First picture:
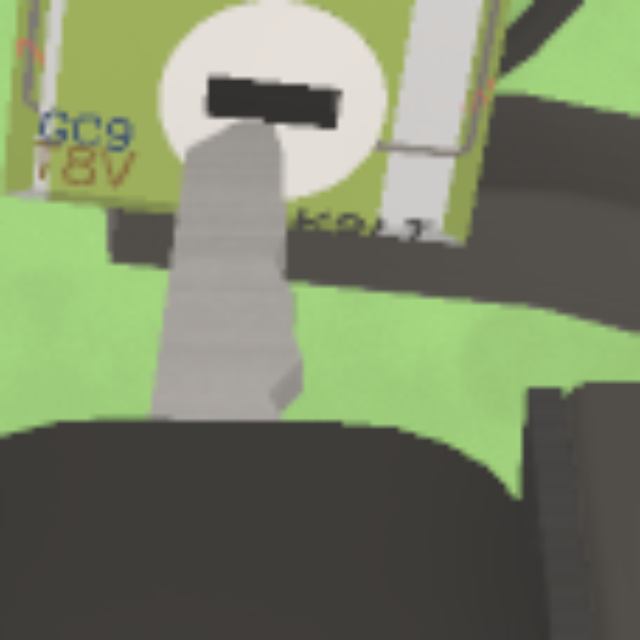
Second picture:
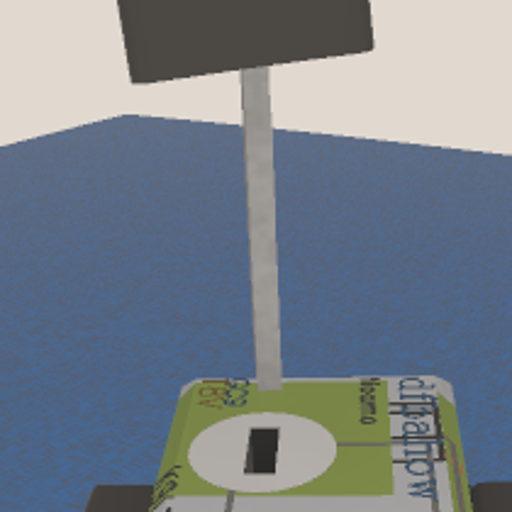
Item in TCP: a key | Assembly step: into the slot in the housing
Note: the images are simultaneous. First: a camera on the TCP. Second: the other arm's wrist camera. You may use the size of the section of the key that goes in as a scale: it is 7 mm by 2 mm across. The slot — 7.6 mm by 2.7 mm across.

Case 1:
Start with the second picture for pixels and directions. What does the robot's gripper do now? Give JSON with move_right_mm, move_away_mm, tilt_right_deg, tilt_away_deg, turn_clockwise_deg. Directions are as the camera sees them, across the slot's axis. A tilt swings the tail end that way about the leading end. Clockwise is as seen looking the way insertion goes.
{"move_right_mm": -0.9, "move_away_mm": -1.1, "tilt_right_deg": 0, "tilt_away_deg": -2, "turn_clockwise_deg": 8}
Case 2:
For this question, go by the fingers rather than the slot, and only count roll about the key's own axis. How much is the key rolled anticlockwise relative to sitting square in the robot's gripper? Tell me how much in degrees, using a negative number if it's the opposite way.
0
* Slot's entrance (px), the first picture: (272, 102)
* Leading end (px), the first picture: (254, 139)
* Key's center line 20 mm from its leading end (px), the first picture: (235, 341)
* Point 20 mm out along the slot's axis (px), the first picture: (272, 293)
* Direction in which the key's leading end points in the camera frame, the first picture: [0.11, -0.41, 0.90]
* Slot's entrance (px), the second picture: (262, 450)
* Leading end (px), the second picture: (269, 384)
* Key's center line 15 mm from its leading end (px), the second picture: (261, 218)
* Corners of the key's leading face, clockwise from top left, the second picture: (256, 380), (279, 378), (281, 389), (258, 391)
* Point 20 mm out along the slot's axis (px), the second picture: (249, 236)
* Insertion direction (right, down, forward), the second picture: [0.04, 0.92, 0.39]
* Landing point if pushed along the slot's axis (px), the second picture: (272, 443)
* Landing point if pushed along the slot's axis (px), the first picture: (254, 87)
